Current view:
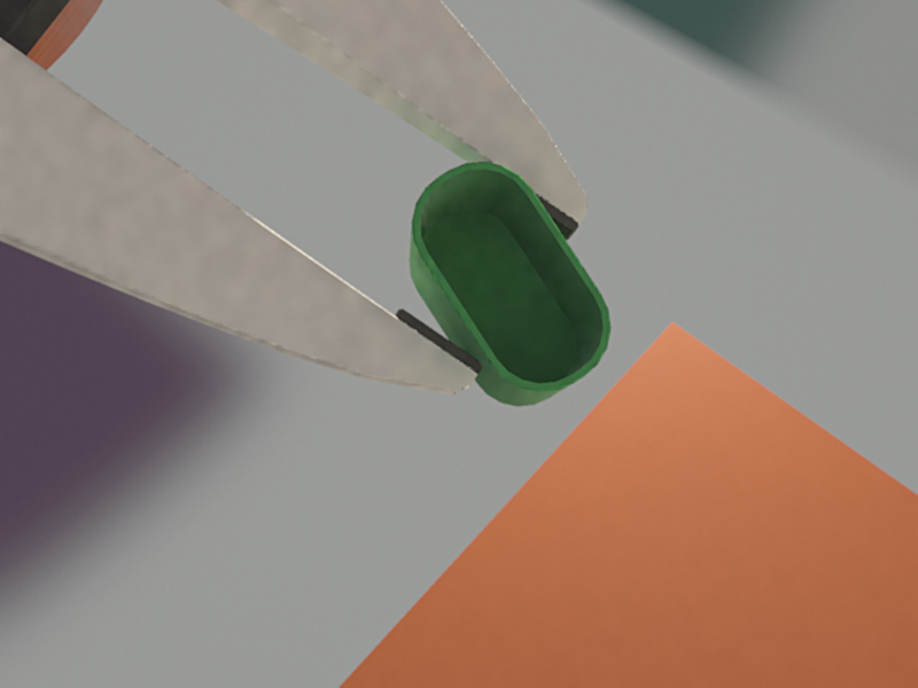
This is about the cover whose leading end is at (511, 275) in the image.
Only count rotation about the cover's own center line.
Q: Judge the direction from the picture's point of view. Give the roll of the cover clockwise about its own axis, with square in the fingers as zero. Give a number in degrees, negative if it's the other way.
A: 23
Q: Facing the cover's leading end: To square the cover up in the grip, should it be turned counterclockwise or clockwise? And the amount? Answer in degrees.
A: Counterclockwise, 23°
